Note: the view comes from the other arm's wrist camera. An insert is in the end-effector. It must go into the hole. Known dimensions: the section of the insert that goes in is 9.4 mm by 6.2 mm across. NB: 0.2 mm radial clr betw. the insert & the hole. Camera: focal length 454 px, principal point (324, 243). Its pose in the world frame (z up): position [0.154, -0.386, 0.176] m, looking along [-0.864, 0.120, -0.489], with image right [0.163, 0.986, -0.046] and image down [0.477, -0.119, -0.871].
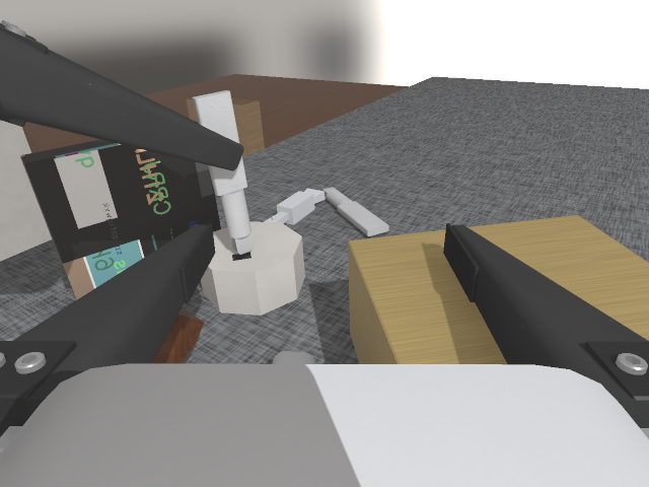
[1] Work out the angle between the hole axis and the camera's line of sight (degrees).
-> 60
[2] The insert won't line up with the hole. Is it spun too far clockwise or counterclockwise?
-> It's spun 20° too far counterclockwise.
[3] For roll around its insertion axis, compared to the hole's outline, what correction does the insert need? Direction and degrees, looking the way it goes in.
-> Clockwise 20°
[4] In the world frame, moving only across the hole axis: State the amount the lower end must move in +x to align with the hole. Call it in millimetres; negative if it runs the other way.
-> -0.1
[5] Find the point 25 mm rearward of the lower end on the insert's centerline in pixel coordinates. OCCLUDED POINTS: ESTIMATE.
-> (235, 208)
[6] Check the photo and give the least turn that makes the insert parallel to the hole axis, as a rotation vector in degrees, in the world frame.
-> [-3, 0, 0]
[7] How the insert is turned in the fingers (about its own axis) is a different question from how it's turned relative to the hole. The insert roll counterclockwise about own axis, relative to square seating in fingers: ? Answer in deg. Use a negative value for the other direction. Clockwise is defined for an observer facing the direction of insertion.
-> 0
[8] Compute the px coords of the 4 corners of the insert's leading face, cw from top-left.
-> (236, 251), (248, 247), (252, 250), (240, 255)
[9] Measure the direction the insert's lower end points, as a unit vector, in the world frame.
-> [0.01, 0.05, -1.00]
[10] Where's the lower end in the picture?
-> (244, 251)
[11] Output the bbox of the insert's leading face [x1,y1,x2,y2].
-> [236, 247, 252, 255]
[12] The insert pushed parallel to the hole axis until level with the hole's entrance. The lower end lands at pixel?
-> (245, 256)
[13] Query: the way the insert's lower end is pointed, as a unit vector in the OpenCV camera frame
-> [0.10, 0.87, 0.49]
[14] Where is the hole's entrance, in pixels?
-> (241, 256)
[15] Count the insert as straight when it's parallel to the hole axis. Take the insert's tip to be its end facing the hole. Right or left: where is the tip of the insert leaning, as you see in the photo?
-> right
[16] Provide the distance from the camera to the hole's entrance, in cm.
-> 24.8 cm
